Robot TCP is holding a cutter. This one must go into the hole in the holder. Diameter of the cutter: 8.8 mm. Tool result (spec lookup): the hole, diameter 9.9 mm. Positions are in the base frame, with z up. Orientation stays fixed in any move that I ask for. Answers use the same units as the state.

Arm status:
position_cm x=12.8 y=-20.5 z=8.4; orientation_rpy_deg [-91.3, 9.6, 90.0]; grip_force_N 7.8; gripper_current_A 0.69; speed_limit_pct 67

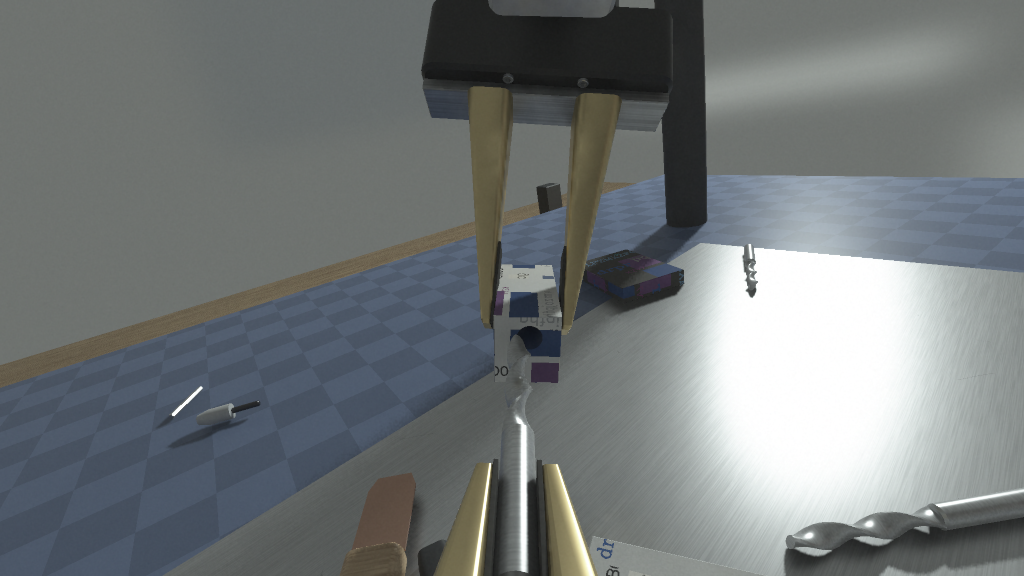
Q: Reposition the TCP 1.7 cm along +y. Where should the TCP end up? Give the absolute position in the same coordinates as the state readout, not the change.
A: x=12.8 y=-18.8 z=8.4
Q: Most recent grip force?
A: 7.8 N
